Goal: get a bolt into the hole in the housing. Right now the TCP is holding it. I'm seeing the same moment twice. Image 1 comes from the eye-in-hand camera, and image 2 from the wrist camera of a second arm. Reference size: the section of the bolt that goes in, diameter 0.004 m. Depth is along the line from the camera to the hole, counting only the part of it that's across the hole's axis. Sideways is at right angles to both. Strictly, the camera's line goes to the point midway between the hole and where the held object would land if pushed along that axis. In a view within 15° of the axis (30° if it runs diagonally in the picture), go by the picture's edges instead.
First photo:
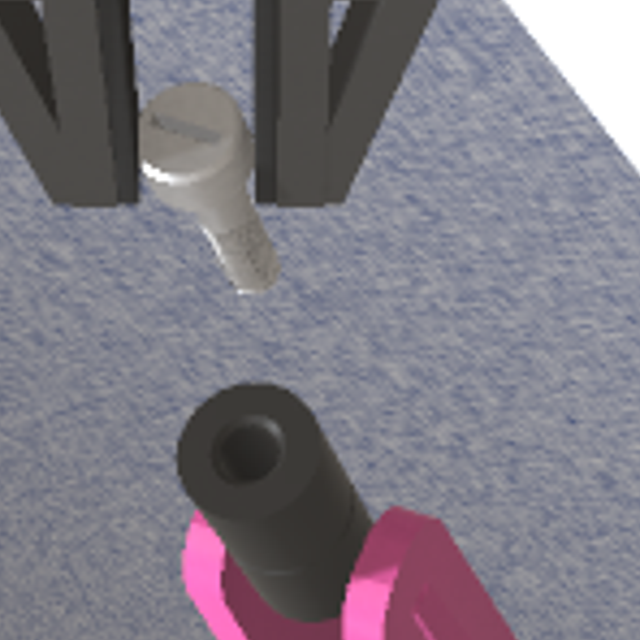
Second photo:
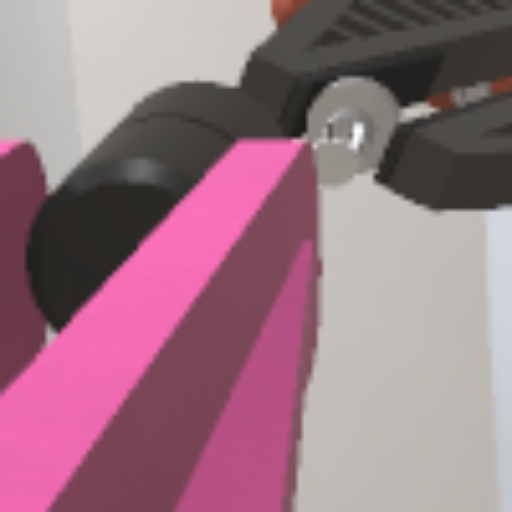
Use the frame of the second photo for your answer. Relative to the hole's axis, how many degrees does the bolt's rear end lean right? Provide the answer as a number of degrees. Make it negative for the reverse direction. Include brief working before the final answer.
Tip at (331, 162)
10 mm back along its center line: (345, 140)
If it were straight, that would be at (344, 136)
The difference has a component of 2.2 px right
At about 12.52 px/mm, that's 2.2 / 12.52 = 0.2 mm
Its rear end leans asin(0.2 / 10) = 1° that way, so its tip points left
Answer: 1

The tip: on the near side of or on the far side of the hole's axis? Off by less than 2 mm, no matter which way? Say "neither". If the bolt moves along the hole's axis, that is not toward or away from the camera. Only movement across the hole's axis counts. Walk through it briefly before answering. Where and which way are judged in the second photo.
The second photo: tip at (331, 162), hole at (200, 171)
The first photo: tip at (255, 271), hole at (247, 450)
Let g be the gap along the axis, d the offset away from the second photo's camera, and s the offset to the right in the second photo
s ≈ 7.5 mm
In the second photo it looks 6.4 mm out along the axis: 0.26 g - 0.96 d + 0.08 s = 6.4
In the first photo it looks 10.5 mm out along the axis: 0.47 g + 0.83 d - 0.32 s = 10.5
Solving: g = 25.8 mm, d = 0.9 mm
Answer: neither

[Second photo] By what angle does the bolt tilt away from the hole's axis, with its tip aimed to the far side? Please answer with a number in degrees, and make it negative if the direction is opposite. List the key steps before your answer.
Tip at (331, 162)
10 mm back along its center line: (345, 140)
If it were straight, that would be at (344, 136)
The difference has a component of 2.8 px to the far side
At about 12.16 px/mm, that's 2.8 / 12.16 = 0.2 mm
Its rear end leans asin(0.2 / 10) = 1° that way, so its tip points to the near side
Answer: -1

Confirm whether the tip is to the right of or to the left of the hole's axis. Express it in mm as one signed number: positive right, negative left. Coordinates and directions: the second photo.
7.5

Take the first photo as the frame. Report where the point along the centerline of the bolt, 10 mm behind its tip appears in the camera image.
(220, 201)

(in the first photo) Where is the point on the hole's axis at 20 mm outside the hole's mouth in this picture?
(180, 345)

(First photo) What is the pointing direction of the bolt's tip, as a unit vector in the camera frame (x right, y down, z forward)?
[0.23, 0.30, 0.93]

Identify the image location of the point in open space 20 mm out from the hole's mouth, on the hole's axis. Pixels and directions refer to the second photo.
(242, 114)

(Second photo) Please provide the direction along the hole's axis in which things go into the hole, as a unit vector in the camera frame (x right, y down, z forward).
[0.00, 0.22, -0.98]

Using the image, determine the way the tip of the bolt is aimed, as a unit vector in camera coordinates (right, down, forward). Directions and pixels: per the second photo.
[0.00, 0.19, -0.98]

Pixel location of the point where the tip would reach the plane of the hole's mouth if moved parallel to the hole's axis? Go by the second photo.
(290, 243)

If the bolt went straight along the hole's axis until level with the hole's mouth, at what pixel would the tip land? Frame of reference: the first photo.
(334, 417)

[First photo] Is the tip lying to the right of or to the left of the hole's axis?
Right

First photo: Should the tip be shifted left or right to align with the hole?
Left
